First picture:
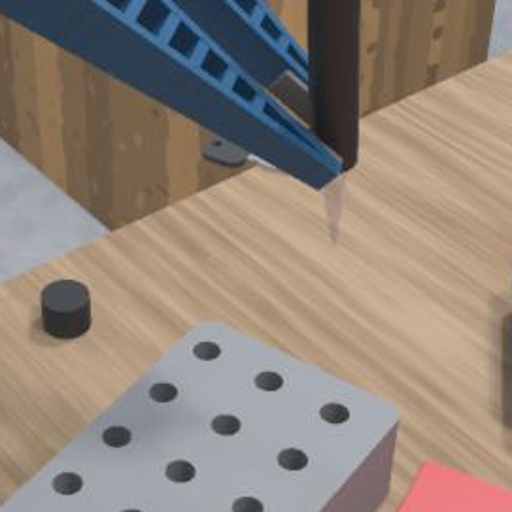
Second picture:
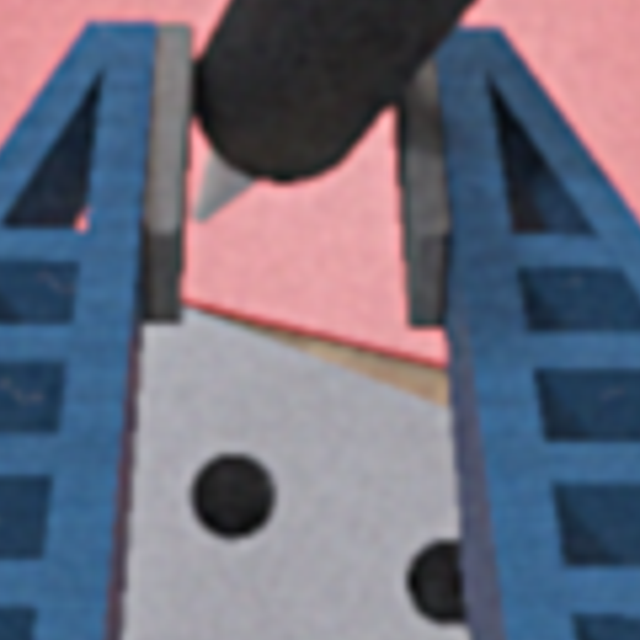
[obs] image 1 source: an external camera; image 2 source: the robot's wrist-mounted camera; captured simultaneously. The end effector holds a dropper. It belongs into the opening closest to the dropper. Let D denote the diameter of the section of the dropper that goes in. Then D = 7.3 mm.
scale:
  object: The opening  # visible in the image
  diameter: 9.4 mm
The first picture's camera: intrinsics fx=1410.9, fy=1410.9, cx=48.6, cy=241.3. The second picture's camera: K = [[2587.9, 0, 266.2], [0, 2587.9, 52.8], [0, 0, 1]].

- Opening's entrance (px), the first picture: [292, 459]
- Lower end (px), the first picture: [334, 244]
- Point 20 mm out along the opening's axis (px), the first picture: [295, 413]
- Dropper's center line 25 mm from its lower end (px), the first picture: [333, 178]
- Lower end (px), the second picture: [200, 215]
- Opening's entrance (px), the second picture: [233, 496]
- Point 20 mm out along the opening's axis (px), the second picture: [233, 460]
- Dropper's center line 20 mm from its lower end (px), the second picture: [246, 147]
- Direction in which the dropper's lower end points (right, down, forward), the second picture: [-0.18, 0.30, 0.94]
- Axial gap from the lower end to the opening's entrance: 84 mm
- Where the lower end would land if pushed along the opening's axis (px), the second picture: [211, 432]
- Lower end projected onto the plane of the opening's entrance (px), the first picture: [316, 458]

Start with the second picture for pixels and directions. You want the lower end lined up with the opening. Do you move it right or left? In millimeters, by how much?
2 mm right

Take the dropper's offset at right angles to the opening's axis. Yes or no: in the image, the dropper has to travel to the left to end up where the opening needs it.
No

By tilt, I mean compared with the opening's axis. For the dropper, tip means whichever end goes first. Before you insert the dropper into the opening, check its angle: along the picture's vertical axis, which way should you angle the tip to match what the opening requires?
Down

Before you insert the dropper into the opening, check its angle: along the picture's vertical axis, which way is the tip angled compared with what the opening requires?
Up

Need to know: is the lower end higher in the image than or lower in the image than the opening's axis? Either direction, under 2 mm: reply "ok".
Higher

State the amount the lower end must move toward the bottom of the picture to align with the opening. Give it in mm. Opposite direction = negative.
7

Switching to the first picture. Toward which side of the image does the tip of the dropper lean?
Right

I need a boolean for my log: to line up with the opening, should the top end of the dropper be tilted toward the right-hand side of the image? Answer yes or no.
yes
